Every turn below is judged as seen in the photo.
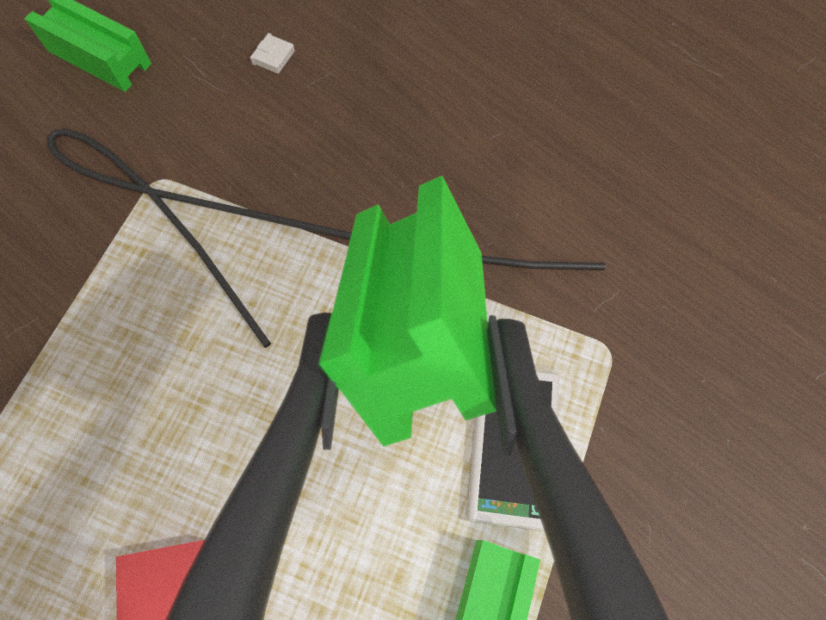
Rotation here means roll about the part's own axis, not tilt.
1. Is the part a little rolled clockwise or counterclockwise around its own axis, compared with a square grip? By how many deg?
counterclockwise, 29 degrees
